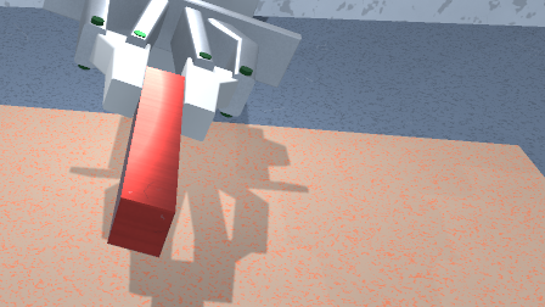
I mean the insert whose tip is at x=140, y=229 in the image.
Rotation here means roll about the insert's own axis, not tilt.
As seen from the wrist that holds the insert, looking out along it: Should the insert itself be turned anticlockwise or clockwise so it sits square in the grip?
Anticlockwise
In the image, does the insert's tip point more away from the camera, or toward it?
Toward
